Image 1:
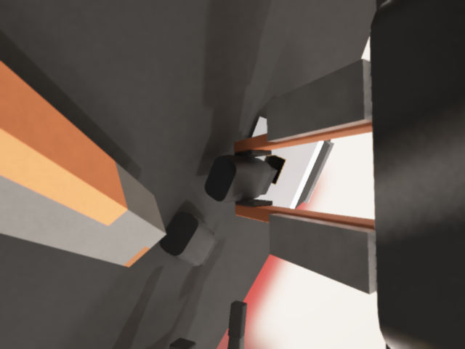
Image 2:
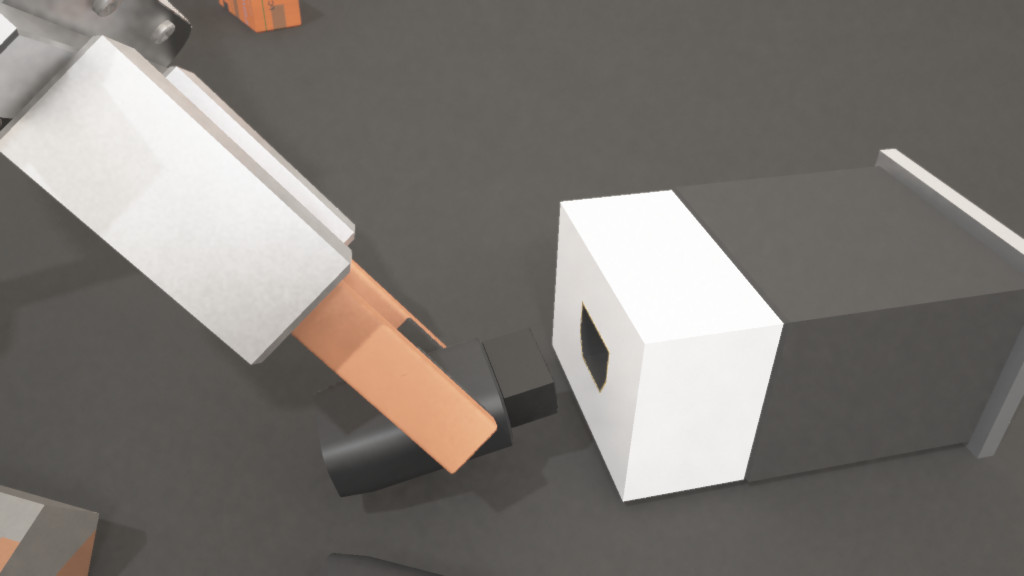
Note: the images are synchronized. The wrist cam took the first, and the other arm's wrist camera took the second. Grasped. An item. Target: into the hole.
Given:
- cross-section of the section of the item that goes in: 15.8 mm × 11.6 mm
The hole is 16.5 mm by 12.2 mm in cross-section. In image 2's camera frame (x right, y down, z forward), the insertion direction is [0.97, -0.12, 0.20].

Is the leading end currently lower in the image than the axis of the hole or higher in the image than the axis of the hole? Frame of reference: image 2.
Lower
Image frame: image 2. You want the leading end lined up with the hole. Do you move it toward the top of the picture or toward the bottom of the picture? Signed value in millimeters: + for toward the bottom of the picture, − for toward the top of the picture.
-3.2
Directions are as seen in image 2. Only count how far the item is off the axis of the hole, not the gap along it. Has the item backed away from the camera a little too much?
No
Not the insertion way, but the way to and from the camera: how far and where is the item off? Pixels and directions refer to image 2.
4.5 mm too close to the camera
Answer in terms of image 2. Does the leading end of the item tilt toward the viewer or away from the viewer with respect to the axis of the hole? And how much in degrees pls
6 degrees toward
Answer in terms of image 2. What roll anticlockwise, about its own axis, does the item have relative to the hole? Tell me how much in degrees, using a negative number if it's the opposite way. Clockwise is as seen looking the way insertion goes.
-4
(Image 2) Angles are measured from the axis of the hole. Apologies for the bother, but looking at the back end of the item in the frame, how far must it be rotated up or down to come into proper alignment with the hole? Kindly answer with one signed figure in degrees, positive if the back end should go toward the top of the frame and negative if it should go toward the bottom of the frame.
+9°
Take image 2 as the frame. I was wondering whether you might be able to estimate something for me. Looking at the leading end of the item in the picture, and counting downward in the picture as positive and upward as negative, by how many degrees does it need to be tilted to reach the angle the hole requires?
+9°
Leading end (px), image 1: [263, 177]
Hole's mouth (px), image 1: [271, 168]
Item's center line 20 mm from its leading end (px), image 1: [246, 178]
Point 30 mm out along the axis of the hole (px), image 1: [256, 169]
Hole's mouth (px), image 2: [593, 350]
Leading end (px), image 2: [545, 373]
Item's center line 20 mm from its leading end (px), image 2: [447, 405]
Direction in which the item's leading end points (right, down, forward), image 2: [0.95, -0.29, 0.12]
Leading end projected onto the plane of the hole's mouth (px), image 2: [602, 365]
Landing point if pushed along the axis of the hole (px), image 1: [269, 176]
